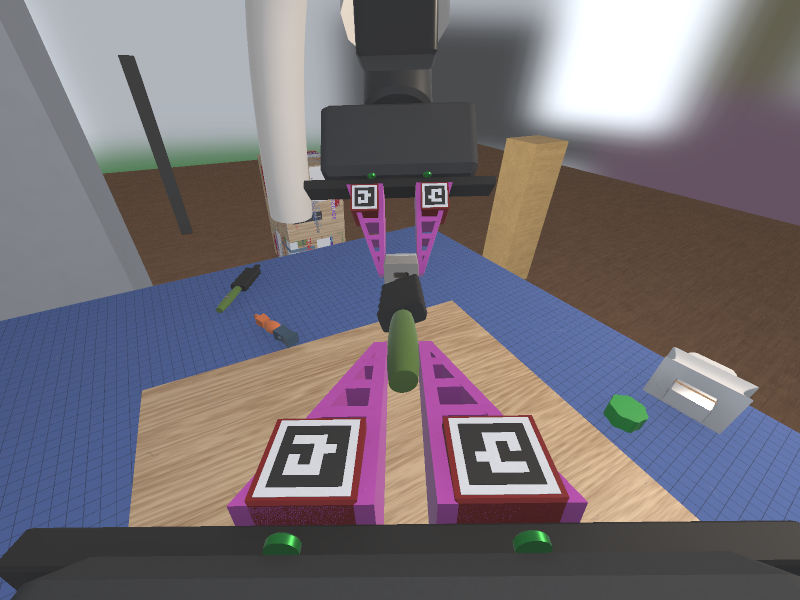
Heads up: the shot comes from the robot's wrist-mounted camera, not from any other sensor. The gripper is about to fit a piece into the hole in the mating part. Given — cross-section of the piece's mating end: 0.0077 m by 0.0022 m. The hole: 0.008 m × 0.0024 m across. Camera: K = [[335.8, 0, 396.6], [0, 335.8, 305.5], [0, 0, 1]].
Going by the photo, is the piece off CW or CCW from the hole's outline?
It's off 18° CCW.
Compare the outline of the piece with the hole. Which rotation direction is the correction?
Clockwise
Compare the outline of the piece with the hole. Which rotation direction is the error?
Counterclockwise
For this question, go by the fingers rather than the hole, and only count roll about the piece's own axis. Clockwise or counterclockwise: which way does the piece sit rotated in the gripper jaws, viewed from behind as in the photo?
Counterclockwise
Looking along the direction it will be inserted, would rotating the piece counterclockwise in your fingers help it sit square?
No
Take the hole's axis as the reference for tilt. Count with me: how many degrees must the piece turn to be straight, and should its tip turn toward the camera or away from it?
3 degrees, toward the camera.
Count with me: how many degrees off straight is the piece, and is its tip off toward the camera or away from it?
3 degrees, away from the camera.
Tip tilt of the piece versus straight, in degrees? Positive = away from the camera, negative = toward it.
+3°
